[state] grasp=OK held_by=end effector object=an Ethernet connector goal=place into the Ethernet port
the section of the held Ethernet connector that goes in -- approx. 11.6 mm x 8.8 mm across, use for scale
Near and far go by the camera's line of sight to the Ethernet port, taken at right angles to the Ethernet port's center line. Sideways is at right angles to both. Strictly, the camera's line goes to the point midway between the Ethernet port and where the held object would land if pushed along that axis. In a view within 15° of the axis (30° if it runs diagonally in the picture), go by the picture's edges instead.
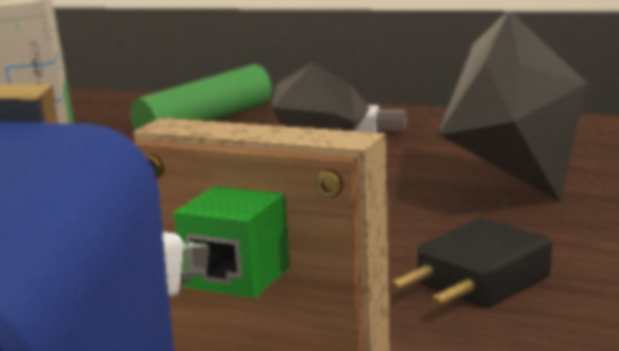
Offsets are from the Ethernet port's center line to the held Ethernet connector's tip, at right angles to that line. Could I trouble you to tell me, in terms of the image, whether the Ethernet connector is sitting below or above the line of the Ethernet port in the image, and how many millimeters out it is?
Above, 3.8 mm
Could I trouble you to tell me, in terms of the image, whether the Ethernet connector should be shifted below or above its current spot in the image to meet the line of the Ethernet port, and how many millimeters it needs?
Below, 3.8 mm
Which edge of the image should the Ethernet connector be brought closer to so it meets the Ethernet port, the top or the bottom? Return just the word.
bottom
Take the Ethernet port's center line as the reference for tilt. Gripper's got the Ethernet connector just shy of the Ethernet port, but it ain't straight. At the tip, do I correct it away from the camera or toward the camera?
Toward
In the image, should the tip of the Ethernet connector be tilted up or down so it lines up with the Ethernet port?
up
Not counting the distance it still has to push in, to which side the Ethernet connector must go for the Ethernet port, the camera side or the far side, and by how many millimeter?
To the far side, 3.3 mm.
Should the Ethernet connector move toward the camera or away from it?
away
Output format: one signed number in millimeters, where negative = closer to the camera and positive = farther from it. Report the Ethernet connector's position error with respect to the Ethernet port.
-3.3
